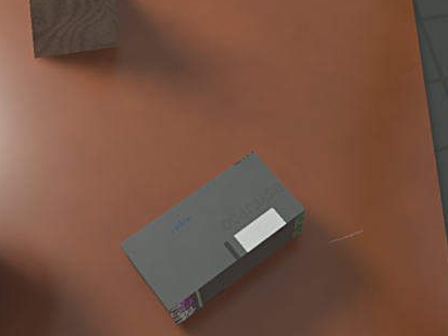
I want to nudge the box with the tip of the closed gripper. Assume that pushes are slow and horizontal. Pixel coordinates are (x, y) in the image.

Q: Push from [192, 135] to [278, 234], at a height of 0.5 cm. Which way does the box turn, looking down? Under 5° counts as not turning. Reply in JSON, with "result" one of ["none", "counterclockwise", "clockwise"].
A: {"result": "clockwise"}
